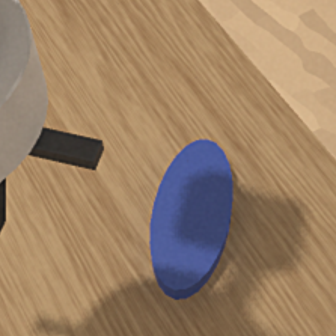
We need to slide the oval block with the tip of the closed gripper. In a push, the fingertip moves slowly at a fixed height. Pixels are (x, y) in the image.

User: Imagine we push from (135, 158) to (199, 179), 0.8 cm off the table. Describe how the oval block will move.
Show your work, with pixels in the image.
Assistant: In the image, it goes mostly right.
The center of mass is at (192, 215).
The push's line passes above the center of mass.
Pushing right, above the center of mass, turns it clockwise.
Answer: It slides, and turns clockwise by about 25° (seen from above).
